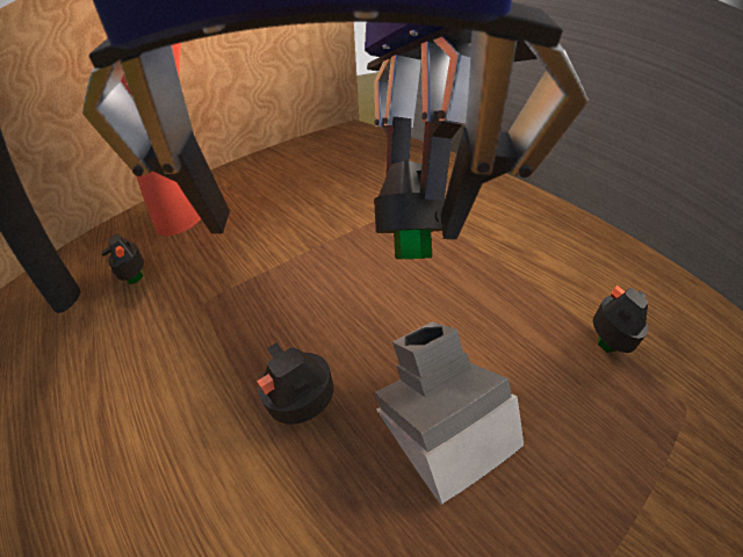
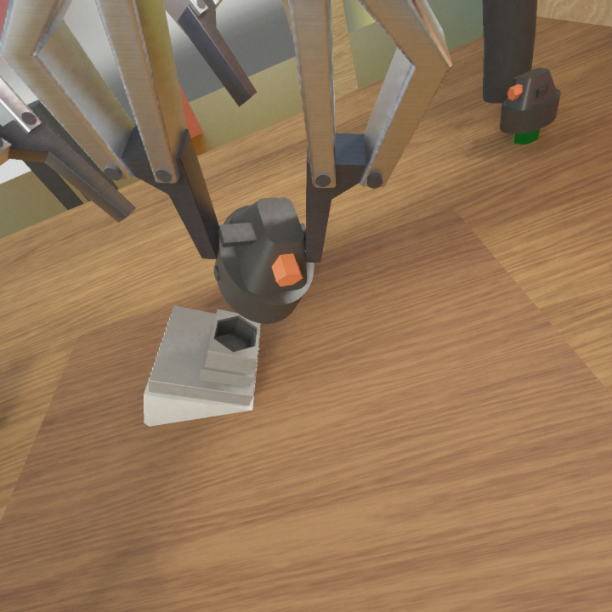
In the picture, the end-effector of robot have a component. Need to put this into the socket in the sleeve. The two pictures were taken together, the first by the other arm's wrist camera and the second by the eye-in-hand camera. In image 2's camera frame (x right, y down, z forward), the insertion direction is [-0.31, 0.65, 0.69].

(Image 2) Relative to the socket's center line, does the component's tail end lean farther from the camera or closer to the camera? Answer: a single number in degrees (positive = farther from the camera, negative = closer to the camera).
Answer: -16

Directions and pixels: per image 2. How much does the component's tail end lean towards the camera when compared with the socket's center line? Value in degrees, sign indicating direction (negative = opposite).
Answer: 16

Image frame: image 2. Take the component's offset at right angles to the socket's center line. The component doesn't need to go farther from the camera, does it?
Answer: Yes, it does.

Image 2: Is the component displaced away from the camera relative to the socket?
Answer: No

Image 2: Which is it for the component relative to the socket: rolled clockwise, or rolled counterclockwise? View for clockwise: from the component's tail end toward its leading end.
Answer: counterclockwise

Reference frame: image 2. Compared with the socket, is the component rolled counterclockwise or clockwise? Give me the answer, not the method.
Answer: counterclockwise

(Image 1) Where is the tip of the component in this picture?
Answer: [413, 258]

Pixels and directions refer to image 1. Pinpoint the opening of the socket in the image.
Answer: [423, 335]

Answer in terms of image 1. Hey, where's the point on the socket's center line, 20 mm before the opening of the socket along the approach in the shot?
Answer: [415, 307]

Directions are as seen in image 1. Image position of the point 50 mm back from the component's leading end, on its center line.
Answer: [408, 180]

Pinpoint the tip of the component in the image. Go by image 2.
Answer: [252, 291]

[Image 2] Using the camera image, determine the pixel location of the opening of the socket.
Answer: [236, 333]

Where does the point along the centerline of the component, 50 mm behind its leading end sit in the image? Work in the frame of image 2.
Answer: [274, 235]

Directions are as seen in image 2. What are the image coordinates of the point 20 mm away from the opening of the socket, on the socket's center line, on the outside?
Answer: [242, 313]

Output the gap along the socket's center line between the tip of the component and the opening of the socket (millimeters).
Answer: 49 mm

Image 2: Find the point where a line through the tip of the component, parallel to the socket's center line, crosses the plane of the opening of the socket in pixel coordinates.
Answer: [236, 345]

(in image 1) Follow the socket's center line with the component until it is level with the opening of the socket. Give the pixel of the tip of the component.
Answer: [434, 329]

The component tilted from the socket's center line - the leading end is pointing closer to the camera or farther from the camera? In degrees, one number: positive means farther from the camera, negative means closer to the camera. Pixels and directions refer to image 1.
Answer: -8

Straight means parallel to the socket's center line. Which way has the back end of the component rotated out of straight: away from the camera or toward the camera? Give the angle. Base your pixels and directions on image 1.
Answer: Away from the camera, 8°
